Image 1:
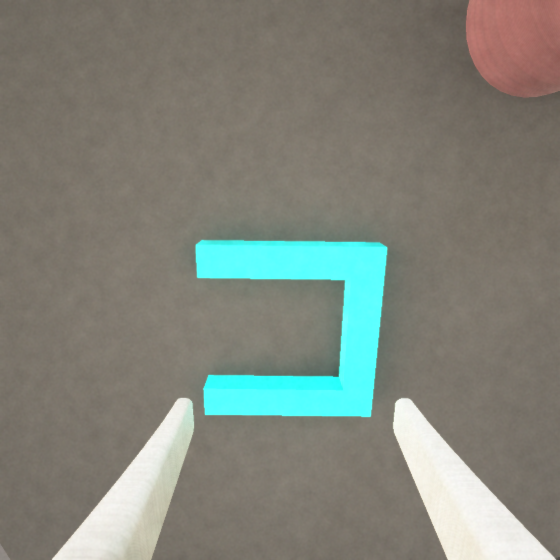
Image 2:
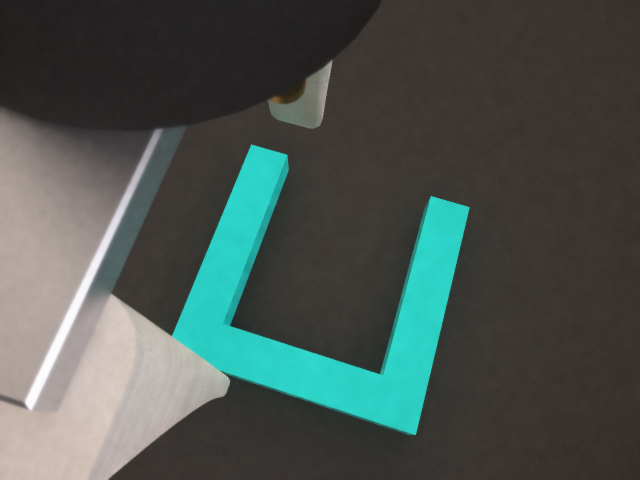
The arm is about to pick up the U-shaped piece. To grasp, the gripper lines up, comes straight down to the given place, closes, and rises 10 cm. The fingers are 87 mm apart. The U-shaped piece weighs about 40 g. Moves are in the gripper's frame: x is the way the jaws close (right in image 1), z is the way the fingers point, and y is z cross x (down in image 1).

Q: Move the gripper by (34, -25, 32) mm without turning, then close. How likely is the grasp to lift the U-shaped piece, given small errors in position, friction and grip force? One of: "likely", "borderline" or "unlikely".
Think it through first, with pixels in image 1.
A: Open fingertips: (273, 330) and (447, 330)
Their height above the table: 6 mm
Way in: clear.
The fingers overlap it by 7 mm from their tips.
Width at the pads: 14 mm
Once gripped, the pads press on it head-on.
Weight: about 40 g
Center of mass: (307, 331), 27 mm horizontally from the middle of where it's gripped
The pads can hold that.
Answer: likely
